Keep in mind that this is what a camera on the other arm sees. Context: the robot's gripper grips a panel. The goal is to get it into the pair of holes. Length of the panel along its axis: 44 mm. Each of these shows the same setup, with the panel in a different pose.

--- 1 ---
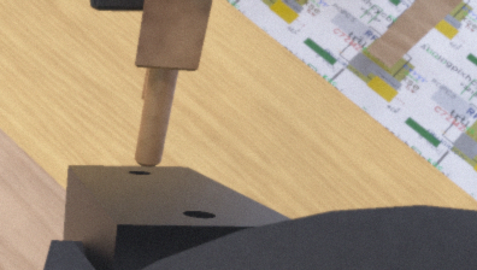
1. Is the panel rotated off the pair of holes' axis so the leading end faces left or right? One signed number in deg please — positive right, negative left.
-3

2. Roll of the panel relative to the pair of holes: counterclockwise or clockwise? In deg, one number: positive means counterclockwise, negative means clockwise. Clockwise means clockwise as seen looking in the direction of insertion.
-15

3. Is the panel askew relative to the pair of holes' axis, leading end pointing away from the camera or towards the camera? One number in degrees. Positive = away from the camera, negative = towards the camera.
+11
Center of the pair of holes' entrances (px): (164, 190)

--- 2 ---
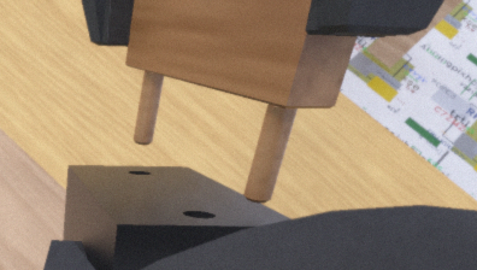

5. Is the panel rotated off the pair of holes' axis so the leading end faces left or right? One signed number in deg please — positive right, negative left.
-3

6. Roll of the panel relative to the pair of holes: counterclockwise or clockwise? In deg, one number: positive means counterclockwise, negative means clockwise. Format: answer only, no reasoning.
+15

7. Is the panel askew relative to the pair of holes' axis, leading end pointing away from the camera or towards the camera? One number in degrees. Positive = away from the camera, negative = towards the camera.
+5
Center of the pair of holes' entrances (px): (164, 190)

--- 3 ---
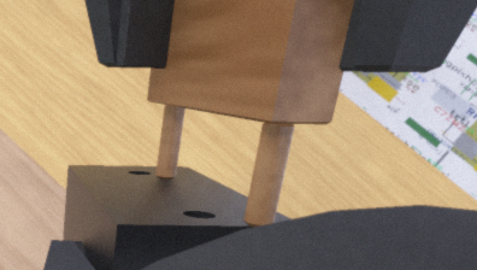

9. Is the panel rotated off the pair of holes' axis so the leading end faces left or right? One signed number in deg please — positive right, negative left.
0

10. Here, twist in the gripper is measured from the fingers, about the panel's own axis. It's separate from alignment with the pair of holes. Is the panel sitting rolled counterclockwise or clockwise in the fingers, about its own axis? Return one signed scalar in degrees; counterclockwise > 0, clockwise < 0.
-27

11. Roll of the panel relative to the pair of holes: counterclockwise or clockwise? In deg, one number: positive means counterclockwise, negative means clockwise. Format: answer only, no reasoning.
+4

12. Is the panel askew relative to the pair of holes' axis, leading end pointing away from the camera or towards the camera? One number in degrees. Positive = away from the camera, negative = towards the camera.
0
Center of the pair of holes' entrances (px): (164, 190)

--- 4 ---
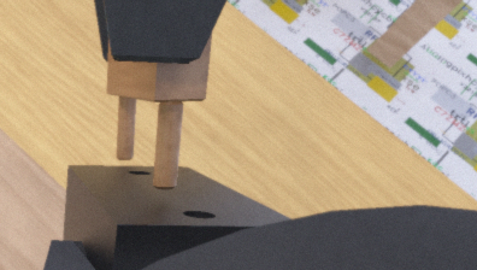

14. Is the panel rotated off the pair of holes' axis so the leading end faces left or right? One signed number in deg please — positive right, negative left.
+3

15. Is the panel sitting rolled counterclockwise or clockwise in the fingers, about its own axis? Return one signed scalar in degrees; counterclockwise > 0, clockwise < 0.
+8

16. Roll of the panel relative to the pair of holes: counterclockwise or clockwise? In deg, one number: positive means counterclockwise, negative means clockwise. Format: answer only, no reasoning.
-2

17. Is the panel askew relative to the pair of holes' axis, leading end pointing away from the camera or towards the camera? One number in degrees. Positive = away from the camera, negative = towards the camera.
0
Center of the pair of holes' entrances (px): (164, 190)

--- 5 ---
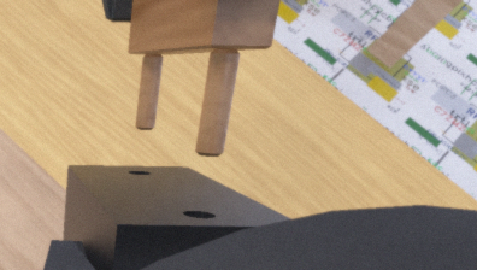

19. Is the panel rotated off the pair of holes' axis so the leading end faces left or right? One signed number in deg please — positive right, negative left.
0

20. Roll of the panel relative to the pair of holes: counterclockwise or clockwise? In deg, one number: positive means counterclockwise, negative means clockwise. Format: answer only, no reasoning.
0

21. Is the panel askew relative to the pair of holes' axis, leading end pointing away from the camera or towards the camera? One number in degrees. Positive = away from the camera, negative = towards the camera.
0
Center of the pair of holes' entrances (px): (164, 190)

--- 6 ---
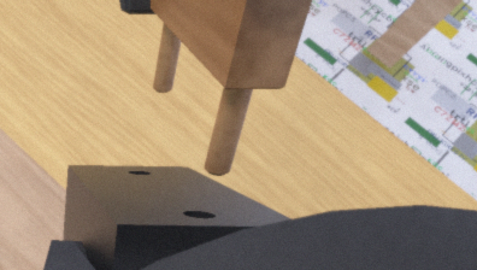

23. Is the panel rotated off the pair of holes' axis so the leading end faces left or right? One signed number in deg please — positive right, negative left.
-4

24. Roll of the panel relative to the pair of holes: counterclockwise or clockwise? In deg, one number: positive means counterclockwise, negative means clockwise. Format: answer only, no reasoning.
-1

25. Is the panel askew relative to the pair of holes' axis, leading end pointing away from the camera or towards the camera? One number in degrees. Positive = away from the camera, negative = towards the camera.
+17
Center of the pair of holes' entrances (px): (164, 190)

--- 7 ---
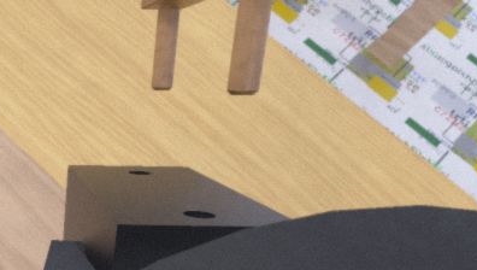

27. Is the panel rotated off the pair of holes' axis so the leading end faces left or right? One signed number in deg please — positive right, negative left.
+2

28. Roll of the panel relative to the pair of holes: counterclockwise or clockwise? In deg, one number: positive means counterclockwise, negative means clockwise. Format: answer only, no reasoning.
0

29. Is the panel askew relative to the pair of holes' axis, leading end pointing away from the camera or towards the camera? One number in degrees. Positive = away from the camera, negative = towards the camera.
-1
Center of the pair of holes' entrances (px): (164, 190)

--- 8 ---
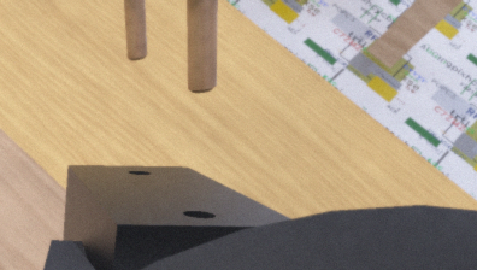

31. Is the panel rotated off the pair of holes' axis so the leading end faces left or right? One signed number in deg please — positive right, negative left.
+9

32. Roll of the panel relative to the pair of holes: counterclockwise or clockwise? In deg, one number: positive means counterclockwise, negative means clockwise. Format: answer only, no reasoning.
+1

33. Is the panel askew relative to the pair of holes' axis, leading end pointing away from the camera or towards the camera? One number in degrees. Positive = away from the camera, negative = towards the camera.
+11
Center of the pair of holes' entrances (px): (164, 190)
